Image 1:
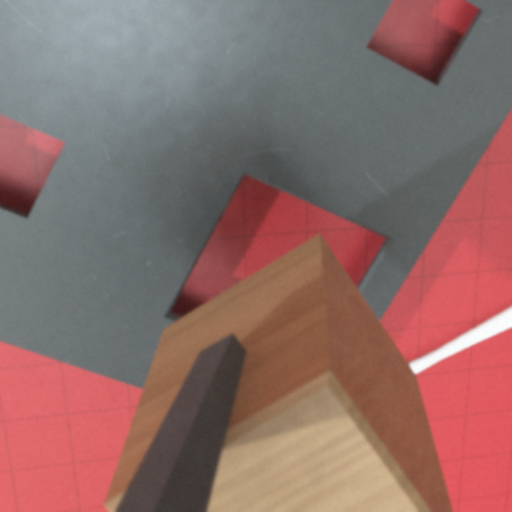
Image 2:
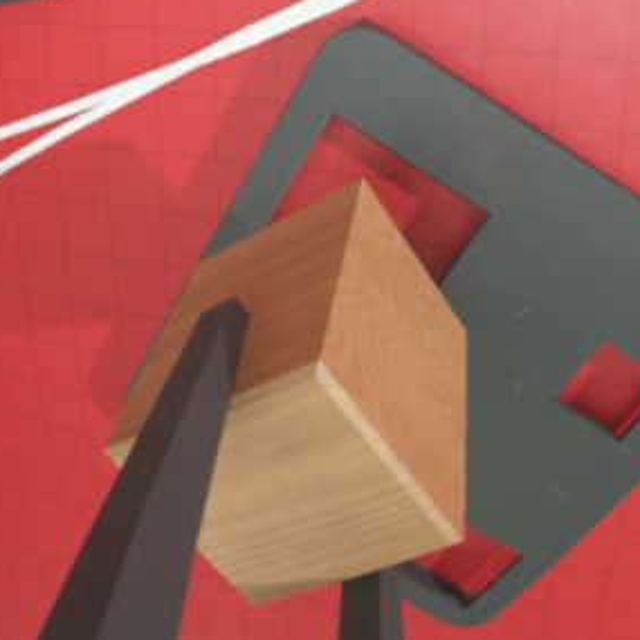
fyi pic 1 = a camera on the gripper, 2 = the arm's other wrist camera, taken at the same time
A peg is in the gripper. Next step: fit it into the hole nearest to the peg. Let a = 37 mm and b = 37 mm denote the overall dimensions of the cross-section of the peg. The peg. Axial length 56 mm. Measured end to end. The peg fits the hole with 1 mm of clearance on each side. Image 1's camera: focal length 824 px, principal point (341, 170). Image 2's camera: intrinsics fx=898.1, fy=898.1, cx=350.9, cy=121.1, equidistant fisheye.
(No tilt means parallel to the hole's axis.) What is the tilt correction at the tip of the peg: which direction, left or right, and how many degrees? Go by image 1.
Left, 7°
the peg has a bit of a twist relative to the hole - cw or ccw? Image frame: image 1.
cw
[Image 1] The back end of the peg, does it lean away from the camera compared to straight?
No
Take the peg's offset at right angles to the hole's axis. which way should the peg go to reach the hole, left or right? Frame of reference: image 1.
right
